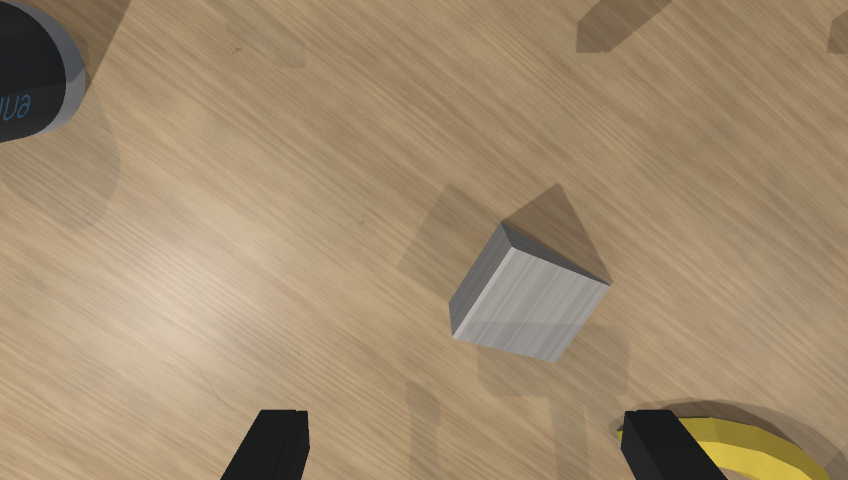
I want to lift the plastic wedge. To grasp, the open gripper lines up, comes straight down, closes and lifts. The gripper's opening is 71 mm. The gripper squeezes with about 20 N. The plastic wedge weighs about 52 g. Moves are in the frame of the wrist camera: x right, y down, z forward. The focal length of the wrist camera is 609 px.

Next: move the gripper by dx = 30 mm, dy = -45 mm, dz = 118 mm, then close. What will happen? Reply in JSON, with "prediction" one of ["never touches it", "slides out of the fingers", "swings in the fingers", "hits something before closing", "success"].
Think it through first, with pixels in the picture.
Open fingertips: [433, 235] and [601, 235]
Their height above the table: 23 mm
Way in: clear.
The fingers overlap it by 13 mm from their tips.
They meet a corner or a slope.
That's too steep for friction to hold.
Answer: {"prediction": "slides out of the fingers"}

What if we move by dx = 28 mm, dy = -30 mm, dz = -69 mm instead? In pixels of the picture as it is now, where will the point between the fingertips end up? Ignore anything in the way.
[756, 356]

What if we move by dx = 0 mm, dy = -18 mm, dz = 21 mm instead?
[460, 336]

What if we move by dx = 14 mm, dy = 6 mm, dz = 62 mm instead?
[494, 388]
